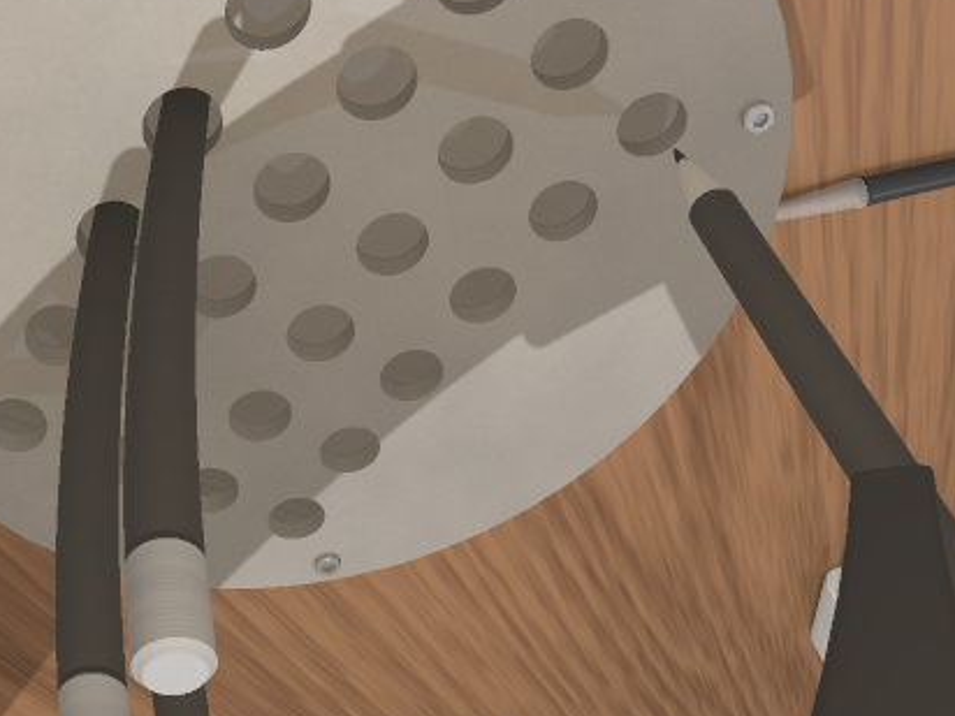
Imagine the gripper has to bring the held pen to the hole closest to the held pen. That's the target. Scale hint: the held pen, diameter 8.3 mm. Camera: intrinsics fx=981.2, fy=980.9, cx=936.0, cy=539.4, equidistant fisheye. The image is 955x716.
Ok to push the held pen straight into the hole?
Yes. It's lined up and straight, so guide it straight in.

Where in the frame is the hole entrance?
(652, 125)

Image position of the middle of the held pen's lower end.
(675, 150)

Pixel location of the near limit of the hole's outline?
(636, 100)

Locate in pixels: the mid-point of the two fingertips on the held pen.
(900, 500)

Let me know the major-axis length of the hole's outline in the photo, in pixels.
75 px

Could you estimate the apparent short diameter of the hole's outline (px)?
58 px

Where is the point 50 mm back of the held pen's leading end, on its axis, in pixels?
(795, 336)

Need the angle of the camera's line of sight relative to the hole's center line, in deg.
35 deg

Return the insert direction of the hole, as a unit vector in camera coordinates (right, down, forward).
[-0.49, -0.76, 0.43]

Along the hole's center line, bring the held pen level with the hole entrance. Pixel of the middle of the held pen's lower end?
(657, 123)

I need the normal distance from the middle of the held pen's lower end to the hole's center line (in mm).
0.9 mm
